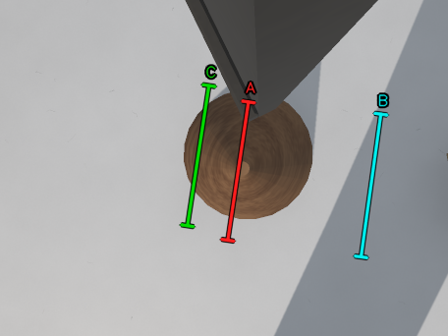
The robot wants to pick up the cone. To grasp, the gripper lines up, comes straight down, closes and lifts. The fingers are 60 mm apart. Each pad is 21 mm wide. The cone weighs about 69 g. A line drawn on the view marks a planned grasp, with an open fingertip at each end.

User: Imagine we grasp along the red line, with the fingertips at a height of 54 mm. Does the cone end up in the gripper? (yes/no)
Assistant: yes
